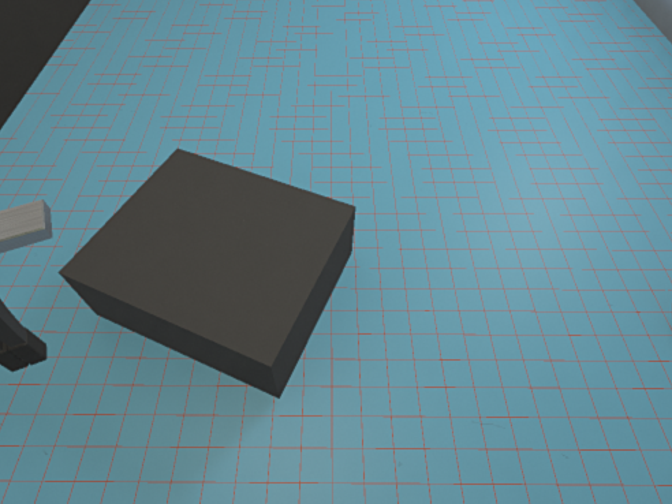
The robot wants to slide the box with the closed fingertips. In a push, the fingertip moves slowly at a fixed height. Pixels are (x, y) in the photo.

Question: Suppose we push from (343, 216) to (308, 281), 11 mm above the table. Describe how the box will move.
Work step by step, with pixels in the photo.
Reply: In the photo, it goes mostly down.
The center of mass is at (223, 261). Projected to the push's height, it's at (228, 275).
The push's line passes right of the center of mass.
Pushing down, right of the center of mass, turns it clockwise.
Answer: It slides, and turns clockwise by about 20° (seen from above).
